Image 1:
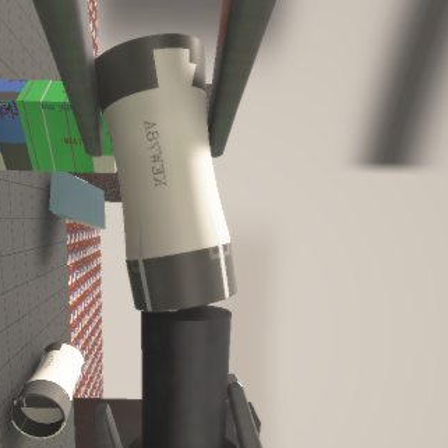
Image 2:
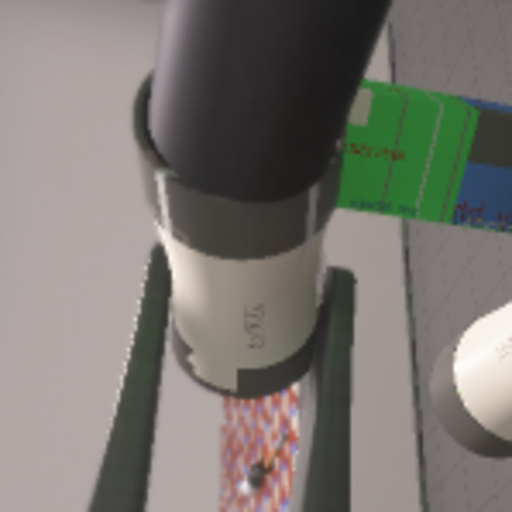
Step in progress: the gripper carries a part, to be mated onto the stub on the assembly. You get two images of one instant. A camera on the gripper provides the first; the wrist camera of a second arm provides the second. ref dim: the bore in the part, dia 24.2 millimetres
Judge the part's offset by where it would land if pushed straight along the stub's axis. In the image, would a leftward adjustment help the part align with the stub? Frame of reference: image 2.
No

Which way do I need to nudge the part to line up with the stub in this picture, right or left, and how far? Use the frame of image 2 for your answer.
Right, 0.8 mm

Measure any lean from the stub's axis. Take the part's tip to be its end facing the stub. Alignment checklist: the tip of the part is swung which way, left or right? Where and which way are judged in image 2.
left

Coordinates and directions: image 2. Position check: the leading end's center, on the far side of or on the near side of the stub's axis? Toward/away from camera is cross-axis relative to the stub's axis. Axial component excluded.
Far side

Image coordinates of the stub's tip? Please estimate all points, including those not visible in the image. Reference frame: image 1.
[185, 311]

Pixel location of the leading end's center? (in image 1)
[185, 298]

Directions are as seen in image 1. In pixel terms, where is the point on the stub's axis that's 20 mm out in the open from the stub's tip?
[187, 228]

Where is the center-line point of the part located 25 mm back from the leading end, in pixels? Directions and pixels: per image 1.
[169, 198]

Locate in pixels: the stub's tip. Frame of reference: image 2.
[243, 126]

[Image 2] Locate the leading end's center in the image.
[240, 113]

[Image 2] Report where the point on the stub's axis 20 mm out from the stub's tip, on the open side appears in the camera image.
[219, 223]

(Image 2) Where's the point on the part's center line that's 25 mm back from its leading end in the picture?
[243, 232]

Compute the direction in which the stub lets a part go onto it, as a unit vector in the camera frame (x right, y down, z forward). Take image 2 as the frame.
[0.24, -0.42, -0.88]

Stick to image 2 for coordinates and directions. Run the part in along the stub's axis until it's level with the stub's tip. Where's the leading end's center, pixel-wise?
[243, 99]

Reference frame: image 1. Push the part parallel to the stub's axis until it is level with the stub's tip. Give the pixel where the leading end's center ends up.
[185, 308]

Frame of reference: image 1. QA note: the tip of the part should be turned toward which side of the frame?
Left

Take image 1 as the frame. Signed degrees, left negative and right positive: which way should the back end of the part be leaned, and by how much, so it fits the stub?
+10°
